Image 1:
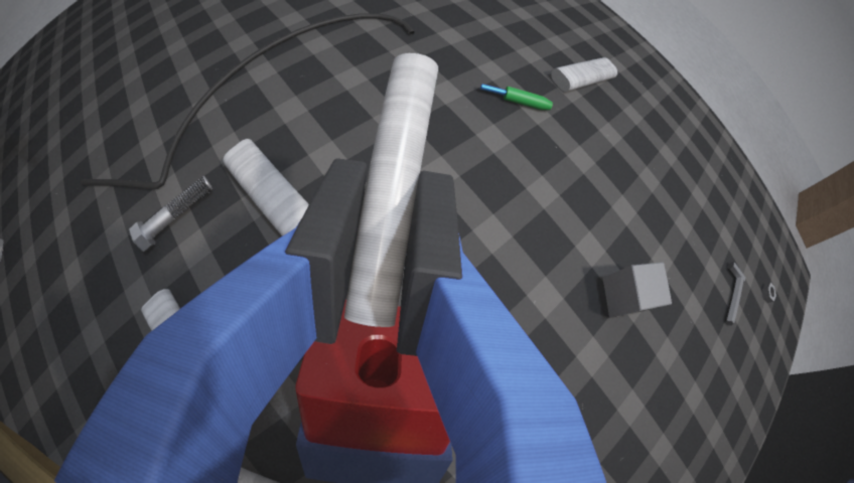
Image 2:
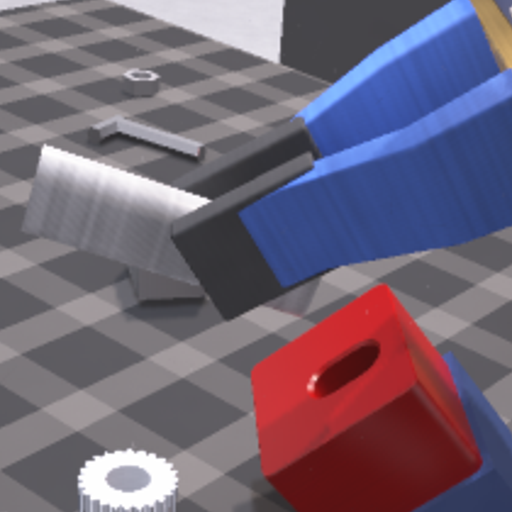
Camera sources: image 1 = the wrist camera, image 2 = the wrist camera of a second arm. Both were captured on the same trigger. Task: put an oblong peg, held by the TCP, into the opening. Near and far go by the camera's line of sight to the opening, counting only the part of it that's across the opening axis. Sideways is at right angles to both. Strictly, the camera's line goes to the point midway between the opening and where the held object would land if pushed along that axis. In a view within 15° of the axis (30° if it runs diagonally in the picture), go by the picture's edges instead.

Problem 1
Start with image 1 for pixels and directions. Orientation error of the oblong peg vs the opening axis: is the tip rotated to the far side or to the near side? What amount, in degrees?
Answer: 34° to the near side
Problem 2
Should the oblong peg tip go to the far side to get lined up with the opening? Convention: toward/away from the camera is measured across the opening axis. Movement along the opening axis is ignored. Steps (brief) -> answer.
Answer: Image 1: tip at (370, 317), opening at (378, 359)
Image 2: tip at (314, 279), opening at (343, 368)
Let g be the gap along the axis, d the offset away from image 1's camera, and s the offset to the right in image 1
s ≈ -3.9 mm
In image 1 it looks 10.6 mm out along the axis: 0.64 g + 0.77 d + 0.02 s = 10.6
In image 2 it looks 8.6 mm across the axis (right is positive): -0.97 d + 0.25 s = 8.6
Solving: g = 28.6 mm, d = -9.9 mm
So: yes
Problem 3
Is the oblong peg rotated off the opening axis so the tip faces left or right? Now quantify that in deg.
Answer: 2° left
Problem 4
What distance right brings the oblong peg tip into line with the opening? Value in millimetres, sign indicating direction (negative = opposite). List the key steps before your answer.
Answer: Tip at (370, 317), opening at (378, 359)
Gap along the axis ≈ 28.7 mm
Pushed straight in, it lands at (364, 381)
Its miss has a component of 12.0 px left
Scale that way ≈ 3.06 px/mm
Offset = 12.0 / 3.06 = 3.9 mm
So: 3.9
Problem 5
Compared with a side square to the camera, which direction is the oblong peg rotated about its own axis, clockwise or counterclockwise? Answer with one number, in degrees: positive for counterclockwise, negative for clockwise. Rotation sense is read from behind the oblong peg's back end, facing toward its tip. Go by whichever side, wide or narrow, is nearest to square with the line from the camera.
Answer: -2
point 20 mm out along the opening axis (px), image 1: (384, 317)
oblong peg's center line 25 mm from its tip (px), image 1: (385, 223)
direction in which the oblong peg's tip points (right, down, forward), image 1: [-0.16, 0.98, -0.07]
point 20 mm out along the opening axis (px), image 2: (300, 316)
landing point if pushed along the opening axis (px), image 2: (376, 356)
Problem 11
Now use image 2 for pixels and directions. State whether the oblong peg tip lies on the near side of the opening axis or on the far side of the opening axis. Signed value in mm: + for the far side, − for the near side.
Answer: -6.1
